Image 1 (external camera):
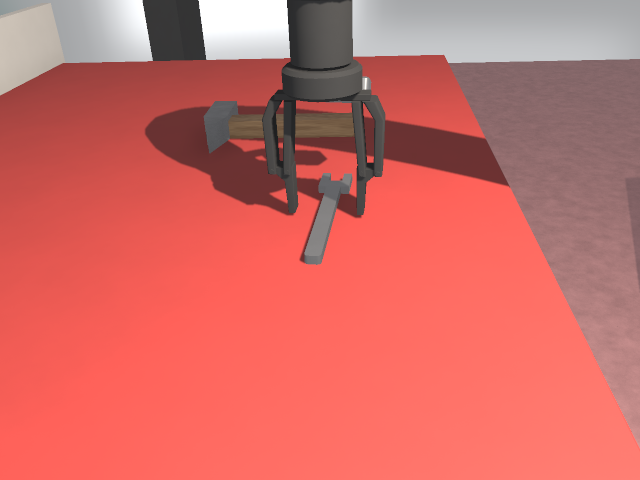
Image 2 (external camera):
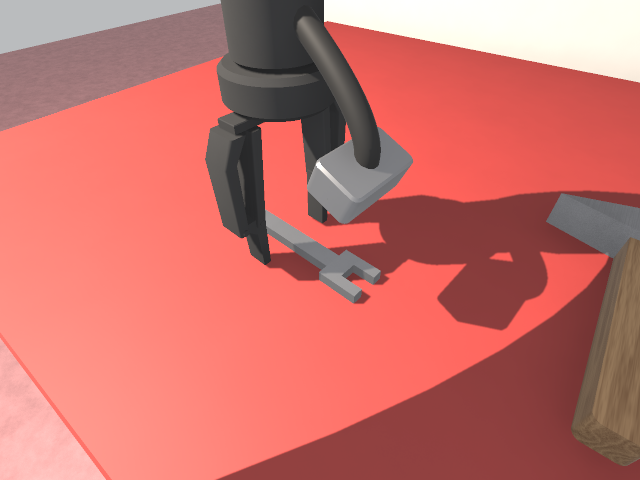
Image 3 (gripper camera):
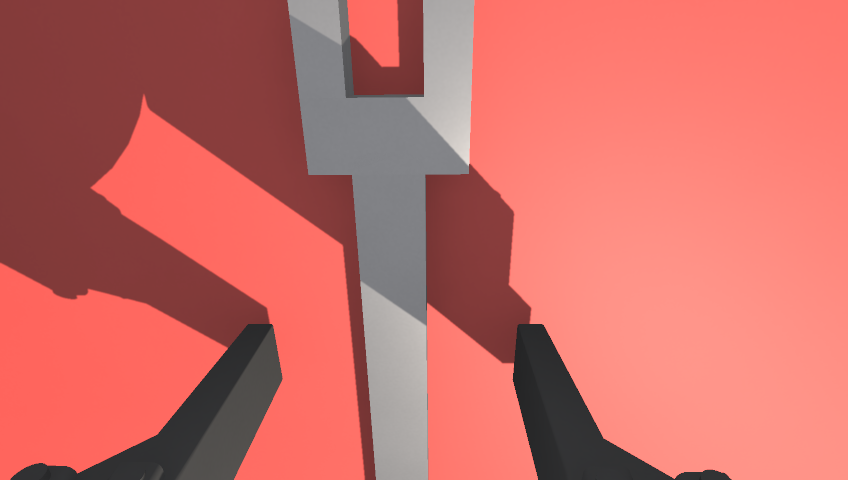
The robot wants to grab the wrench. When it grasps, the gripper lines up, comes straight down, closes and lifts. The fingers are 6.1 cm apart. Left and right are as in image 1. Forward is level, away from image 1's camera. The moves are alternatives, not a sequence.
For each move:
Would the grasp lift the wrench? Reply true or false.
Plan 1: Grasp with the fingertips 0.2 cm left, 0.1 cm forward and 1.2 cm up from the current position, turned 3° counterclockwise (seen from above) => false
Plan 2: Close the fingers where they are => true
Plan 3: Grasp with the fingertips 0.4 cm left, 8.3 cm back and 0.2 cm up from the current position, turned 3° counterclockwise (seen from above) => true
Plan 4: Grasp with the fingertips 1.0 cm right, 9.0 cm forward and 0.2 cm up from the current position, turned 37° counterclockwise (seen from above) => false
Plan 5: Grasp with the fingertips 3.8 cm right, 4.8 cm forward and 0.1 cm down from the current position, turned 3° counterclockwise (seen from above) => false
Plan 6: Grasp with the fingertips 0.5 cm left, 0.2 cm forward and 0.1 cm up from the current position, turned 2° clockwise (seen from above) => true
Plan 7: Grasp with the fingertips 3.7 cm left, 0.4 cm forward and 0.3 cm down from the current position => false
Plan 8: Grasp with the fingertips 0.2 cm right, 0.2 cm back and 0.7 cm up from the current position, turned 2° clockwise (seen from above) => false
